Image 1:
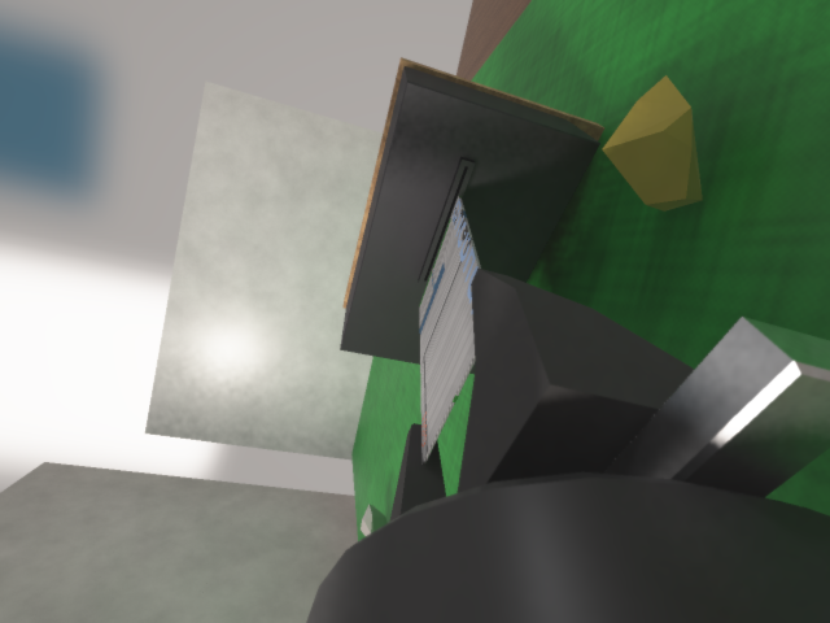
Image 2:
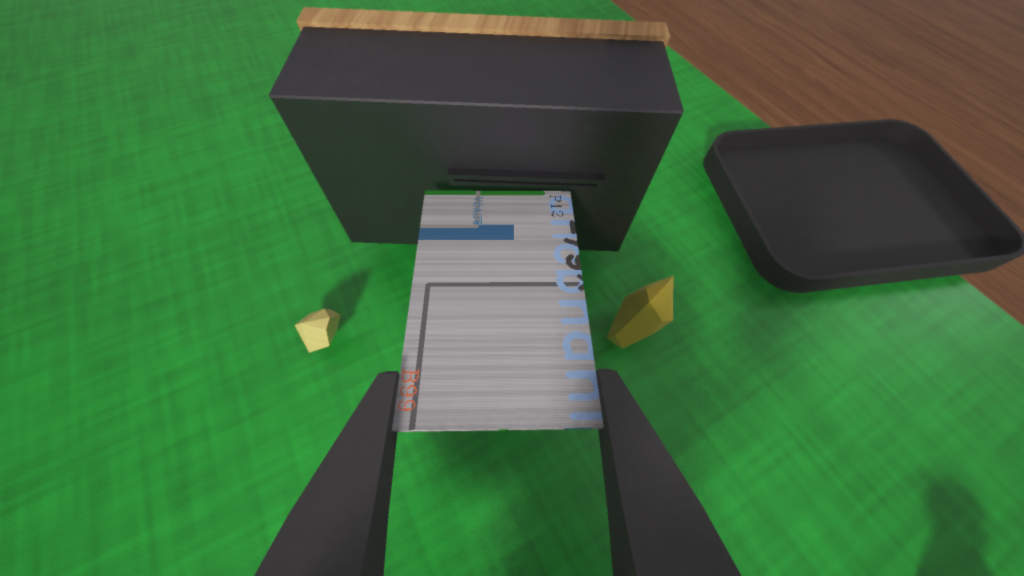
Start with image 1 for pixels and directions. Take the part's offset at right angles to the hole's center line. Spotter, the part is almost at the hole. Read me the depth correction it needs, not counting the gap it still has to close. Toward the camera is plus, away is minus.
+9 mm

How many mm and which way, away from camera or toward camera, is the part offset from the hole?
9 mm away from the camera.

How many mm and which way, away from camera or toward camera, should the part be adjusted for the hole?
9 mm toward the camera.

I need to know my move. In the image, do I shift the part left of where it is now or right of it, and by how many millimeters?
Right of it, 5 mm

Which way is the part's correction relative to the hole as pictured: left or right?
Right

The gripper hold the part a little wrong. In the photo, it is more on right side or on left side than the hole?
Left side

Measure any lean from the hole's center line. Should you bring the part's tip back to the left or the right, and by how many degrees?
The left, 2°

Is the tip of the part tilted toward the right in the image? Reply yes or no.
yes

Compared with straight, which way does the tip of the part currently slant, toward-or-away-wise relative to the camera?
Away from the camera

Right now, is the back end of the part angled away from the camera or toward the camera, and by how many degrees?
Toward the camera, 4 degrees
